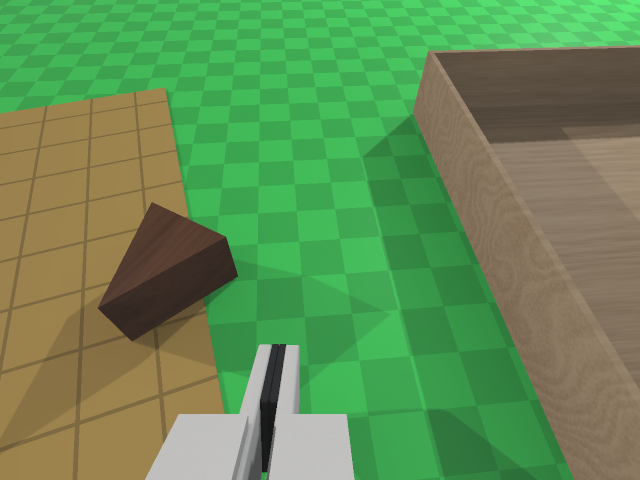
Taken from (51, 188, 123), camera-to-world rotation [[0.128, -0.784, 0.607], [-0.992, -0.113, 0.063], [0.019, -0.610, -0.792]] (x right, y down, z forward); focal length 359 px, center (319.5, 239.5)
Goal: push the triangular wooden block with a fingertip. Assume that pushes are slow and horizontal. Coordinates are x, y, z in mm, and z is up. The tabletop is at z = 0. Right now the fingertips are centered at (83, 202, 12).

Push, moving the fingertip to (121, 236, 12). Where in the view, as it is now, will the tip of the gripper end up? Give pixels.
(209, 259)

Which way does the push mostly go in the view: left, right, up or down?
up

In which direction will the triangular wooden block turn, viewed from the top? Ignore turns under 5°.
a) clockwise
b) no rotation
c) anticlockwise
c
